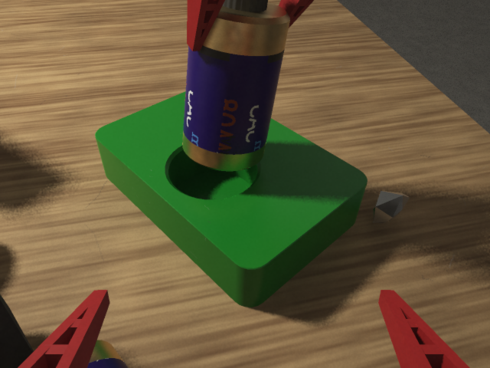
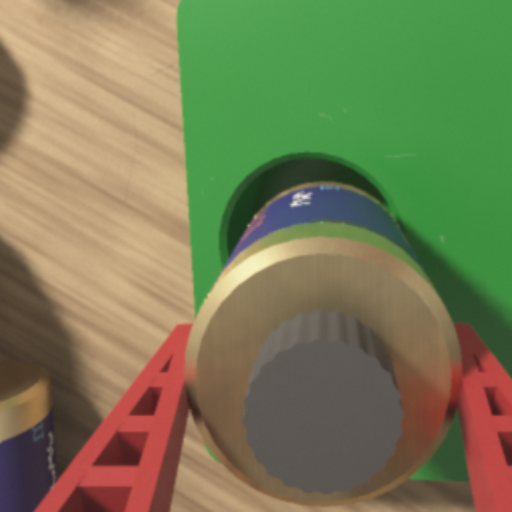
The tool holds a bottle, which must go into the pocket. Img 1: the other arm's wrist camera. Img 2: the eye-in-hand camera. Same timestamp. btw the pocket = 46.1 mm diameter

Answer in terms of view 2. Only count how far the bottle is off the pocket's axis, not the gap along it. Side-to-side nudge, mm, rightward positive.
-5 mm

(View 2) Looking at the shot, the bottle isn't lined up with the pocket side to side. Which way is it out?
Right

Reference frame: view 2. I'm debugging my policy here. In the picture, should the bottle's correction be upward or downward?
Upward

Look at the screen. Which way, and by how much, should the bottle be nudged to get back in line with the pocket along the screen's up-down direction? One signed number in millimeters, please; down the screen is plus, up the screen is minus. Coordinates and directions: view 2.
-2 mm

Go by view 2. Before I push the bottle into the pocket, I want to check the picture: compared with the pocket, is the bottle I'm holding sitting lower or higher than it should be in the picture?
lower

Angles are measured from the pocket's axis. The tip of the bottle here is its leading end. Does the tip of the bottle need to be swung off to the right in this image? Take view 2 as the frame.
Yes.

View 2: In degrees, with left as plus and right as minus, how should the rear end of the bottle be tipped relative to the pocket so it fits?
+10.2°

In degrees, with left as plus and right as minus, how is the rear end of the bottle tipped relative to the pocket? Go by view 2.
-10.2°
